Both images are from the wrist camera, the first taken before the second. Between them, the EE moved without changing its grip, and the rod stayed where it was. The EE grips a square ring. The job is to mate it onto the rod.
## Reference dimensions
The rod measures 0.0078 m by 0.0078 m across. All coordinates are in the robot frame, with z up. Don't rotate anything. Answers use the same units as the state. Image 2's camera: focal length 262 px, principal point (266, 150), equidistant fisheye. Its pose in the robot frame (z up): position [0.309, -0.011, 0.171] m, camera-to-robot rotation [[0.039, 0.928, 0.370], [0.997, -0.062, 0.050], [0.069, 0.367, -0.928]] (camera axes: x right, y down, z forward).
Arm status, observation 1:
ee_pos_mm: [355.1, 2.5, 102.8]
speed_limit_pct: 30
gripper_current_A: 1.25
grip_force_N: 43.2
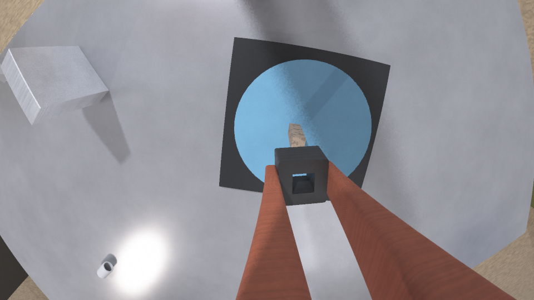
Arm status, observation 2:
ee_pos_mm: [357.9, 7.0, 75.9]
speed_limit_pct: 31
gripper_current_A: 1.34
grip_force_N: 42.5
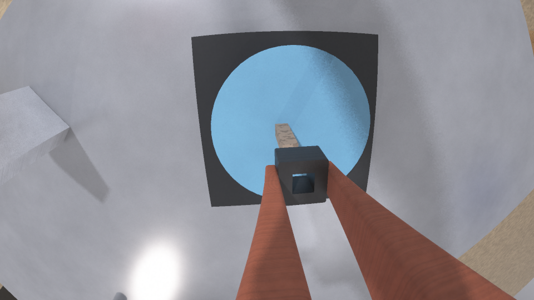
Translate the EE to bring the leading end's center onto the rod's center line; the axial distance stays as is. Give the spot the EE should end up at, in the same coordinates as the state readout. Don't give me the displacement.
[358.1, 7.0, 75.9]

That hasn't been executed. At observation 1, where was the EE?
[355.1, 2.5, 102.8]
